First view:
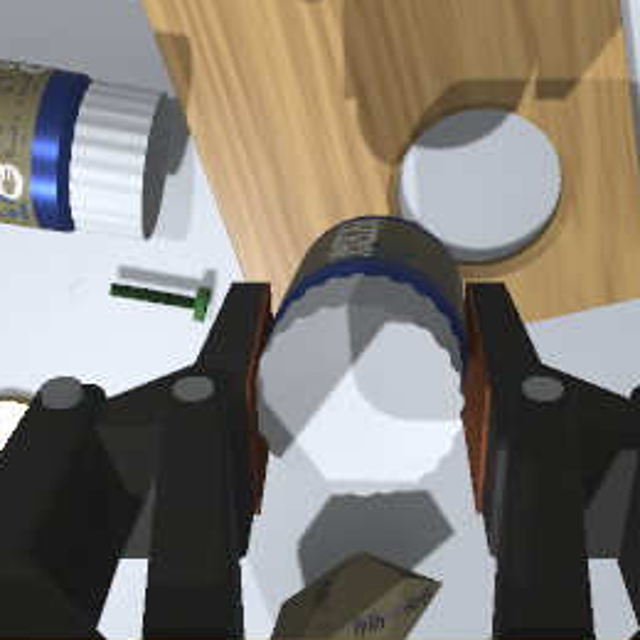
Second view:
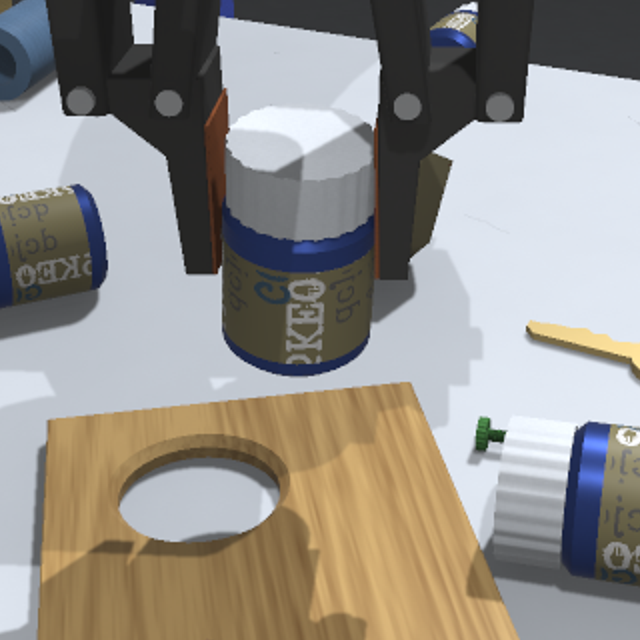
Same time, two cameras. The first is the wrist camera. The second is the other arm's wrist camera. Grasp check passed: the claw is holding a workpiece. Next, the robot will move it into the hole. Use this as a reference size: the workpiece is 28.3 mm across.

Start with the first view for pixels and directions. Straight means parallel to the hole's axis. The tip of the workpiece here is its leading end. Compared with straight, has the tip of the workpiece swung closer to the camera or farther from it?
farther

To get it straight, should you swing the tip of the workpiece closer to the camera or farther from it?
closer

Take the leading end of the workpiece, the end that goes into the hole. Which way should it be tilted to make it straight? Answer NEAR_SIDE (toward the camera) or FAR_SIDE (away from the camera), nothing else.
NEAR_SIDE

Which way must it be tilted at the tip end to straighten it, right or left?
left

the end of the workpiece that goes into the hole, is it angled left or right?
right

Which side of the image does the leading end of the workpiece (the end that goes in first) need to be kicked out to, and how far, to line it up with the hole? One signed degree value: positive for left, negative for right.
2.9°

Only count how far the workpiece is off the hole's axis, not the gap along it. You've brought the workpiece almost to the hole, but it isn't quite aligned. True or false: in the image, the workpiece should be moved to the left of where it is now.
False

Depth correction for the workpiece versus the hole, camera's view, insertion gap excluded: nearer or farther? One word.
nearer
